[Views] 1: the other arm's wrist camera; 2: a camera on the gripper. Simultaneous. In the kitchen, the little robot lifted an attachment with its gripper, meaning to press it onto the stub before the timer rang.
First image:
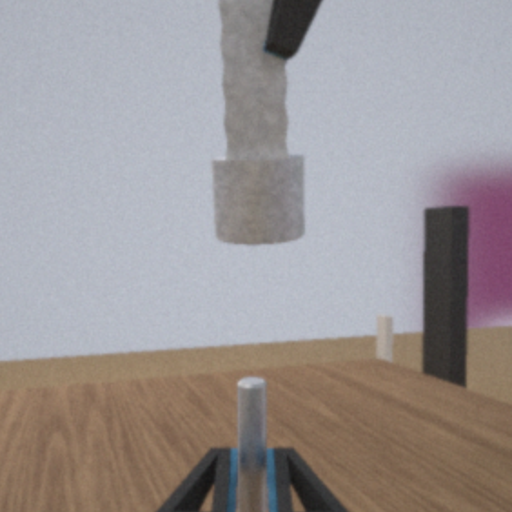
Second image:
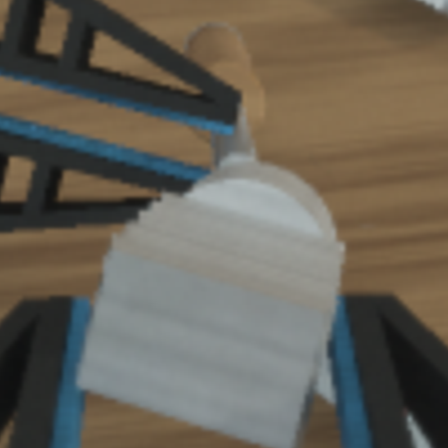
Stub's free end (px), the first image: [252, 380]
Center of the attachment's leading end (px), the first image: [259, 235]
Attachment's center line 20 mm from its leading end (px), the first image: [256, 116]
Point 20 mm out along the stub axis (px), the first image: [252, 268]
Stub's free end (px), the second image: [238, 178]
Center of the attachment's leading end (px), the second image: [253, 247]
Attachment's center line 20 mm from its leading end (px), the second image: [229, 292]
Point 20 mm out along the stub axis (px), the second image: [246, 218]
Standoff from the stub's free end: 26 mm
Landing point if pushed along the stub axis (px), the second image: [241, 191]
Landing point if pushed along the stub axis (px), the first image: [259, 379]
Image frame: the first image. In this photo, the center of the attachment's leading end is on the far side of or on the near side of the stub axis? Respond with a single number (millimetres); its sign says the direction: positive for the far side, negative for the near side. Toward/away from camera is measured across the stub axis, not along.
1
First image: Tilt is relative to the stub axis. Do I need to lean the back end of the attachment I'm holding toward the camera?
No.
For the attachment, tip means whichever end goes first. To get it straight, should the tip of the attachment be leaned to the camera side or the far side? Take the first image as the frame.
Lean it 9° to the camera side.
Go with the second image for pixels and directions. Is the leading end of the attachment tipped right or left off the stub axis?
Right
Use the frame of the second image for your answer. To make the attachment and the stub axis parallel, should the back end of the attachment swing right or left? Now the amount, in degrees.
8° right
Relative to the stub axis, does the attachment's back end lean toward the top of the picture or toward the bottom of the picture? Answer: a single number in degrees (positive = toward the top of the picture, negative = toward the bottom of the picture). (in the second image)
4
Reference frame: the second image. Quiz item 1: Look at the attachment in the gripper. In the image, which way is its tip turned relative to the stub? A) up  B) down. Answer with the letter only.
B
